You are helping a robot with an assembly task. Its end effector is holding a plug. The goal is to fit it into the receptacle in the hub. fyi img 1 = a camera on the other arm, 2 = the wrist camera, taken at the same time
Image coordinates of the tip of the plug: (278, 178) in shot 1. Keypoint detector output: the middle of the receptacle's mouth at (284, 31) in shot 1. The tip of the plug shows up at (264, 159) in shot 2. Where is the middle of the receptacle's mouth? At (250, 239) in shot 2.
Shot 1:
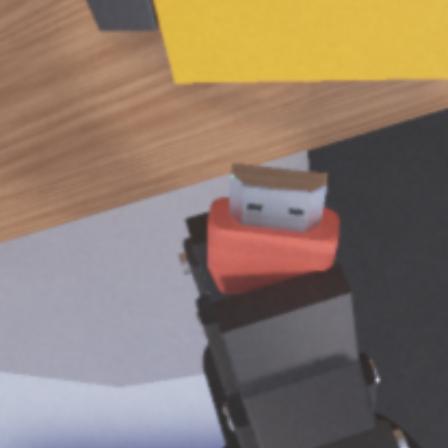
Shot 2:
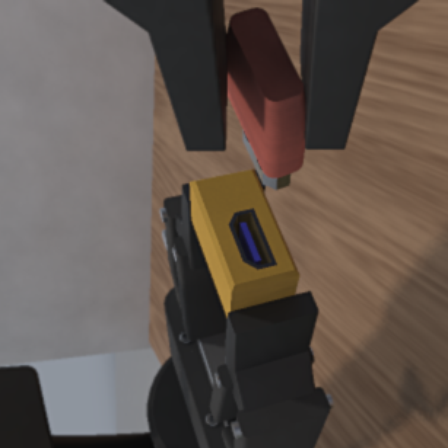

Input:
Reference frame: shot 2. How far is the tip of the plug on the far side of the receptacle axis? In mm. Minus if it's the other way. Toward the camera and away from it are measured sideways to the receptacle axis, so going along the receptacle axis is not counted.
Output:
-2.3

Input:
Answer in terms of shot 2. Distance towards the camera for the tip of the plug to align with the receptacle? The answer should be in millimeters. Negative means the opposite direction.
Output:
-2.3

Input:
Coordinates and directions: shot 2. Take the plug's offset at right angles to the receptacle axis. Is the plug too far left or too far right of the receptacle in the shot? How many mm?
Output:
Right, 1.0 mm

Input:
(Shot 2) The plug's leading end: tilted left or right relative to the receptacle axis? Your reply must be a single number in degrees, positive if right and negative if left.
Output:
3

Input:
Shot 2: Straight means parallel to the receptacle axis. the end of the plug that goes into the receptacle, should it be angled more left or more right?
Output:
left

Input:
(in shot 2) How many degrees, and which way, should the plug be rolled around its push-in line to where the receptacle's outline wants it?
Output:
3° clockwise.

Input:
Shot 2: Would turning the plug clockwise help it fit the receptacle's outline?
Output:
Yes.

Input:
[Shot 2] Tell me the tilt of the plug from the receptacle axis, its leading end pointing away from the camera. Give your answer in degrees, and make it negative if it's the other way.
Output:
10

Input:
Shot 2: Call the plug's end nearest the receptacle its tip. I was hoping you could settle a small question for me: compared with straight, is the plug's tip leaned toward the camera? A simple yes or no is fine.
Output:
No
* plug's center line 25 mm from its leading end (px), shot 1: (268, 279)
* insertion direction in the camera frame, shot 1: [-0.02, -0.44, -0.90]
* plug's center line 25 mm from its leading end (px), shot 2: (265, 59)
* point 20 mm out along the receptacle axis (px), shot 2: (256, 180)
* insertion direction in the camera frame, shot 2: [-0.11, 0.43, 0.90]
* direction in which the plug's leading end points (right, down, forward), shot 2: [-0.04, 0.27, 0.96]
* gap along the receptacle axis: 28.6 mm
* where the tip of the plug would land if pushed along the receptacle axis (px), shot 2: (253, 248)
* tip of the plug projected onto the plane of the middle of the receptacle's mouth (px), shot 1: (262, 31)
